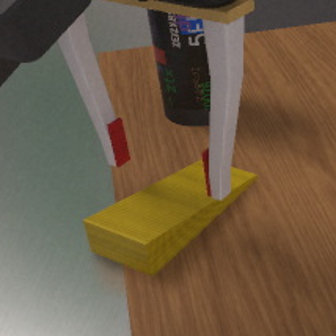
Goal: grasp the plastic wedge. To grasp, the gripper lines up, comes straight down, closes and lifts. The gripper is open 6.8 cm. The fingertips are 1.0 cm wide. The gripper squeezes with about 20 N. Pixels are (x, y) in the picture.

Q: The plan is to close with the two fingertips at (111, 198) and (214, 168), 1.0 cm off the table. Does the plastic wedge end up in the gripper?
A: No.
